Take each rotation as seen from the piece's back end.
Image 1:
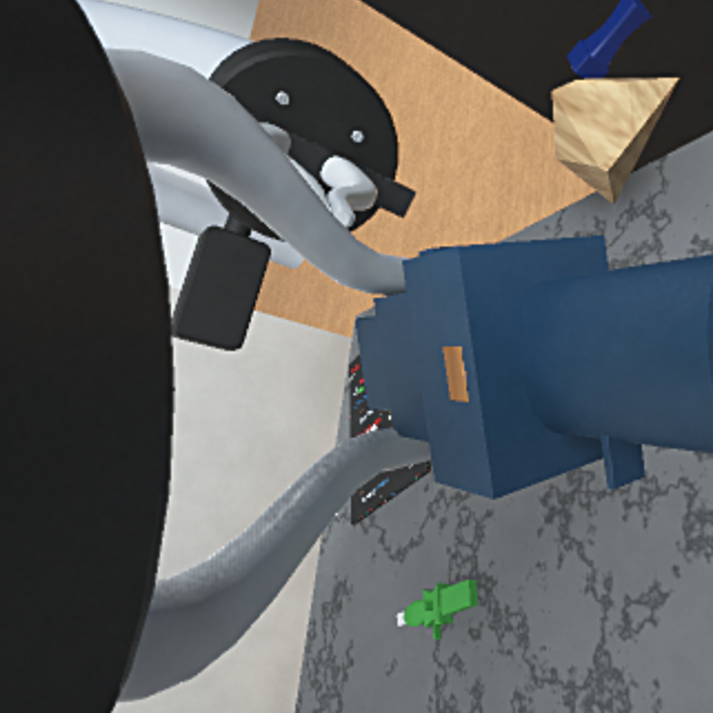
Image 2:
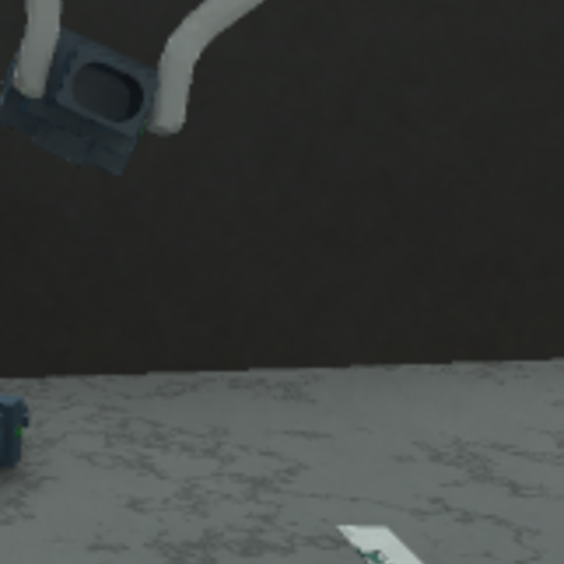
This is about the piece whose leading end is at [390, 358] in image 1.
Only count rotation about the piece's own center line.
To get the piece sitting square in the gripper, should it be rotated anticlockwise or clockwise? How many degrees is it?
clockwise, 9 deg

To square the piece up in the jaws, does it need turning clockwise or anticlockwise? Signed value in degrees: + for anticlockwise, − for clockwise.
-9
